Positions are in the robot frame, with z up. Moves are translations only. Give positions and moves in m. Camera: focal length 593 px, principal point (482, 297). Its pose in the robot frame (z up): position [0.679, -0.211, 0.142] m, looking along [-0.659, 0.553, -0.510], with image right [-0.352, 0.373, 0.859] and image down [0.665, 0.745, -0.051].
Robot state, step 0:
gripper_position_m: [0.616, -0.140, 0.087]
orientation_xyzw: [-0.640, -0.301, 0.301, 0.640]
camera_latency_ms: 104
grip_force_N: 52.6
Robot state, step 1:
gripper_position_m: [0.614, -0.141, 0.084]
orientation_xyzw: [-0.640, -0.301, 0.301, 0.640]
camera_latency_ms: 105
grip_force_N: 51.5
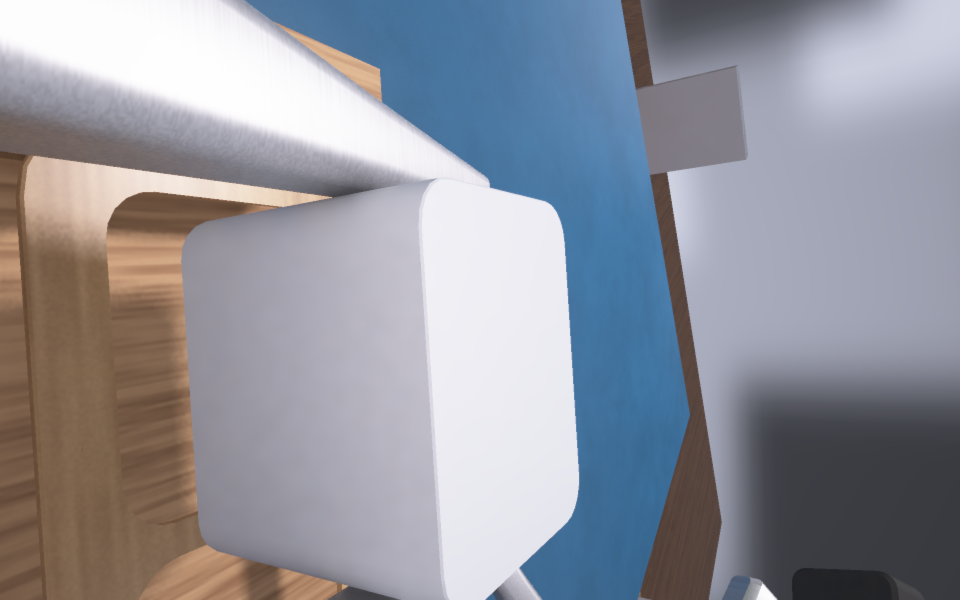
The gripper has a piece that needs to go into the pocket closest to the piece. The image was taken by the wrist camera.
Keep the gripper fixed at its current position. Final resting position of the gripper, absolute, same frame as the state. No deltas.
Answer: [0.614, -0.141, 0.084]
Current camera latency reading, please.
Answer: 105 ms
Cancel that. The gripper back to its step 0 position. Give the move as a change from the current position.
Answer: [0.002, 0.001, 0.003]
